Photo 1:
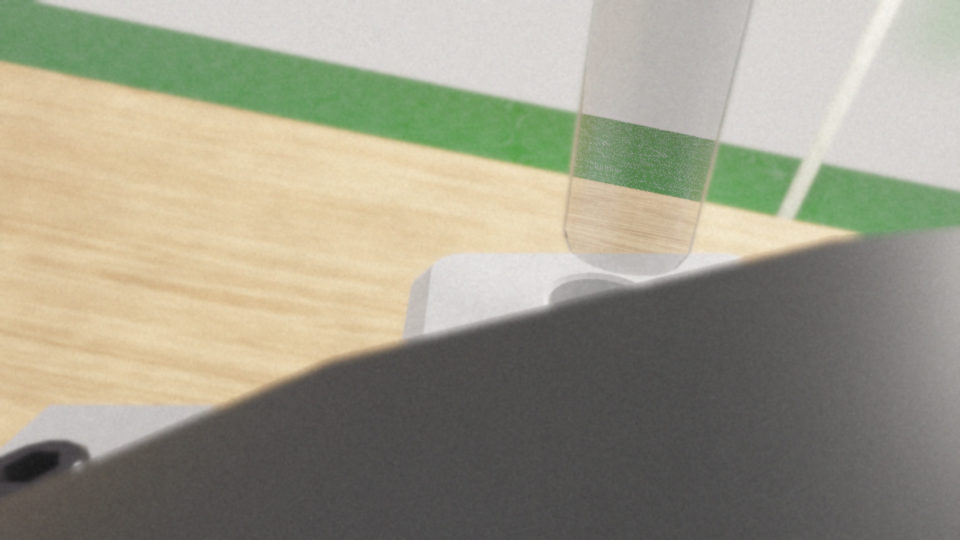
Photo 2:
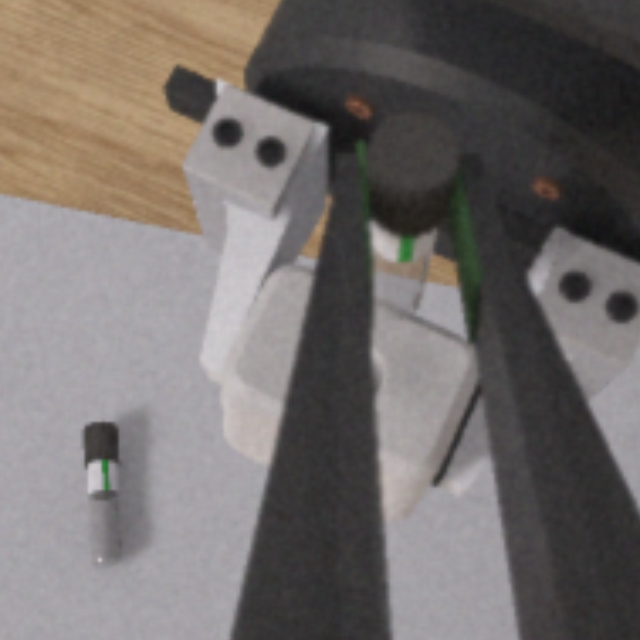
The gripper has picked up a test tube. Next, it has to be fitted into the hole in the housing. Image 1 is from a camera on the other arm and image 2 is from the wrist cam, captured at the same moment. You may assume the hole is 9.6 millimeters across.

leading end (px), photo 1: (623, 248)
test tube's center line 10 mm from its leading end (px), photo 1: (651, 106)
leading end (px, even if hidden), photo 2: (393, 295)
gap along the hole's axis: 10.8 mm
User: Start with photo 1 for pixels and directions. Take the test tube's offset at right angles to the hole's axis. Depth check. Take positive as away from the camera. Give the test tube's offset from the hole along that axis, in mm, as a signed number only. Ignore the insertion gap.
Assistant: -10.2
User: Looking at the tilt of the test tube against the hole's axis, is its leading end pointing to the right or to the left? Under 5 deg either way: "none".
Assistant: none
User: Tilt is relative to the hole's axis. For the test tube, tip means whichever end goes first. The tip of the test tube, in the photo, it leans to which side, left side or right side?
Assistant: left
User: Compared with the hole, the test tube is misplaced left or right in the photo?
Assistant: Right
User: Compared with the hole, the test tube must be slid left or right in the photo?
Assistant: Left
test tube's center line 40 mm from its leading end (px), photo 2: (411, 168)
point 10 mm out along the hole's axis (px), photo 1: (610, 201)
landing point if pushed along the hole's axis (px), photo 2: (386, 320)
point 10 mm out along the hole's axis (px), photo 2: (359, 350)
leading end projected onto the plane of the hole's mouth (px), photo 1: (607, 369)
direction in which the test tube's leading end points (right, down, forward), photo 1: [-0.06, 0.88, 0.48]
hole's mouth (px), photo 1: (599, 300)
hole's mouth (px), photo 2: (353, 372)
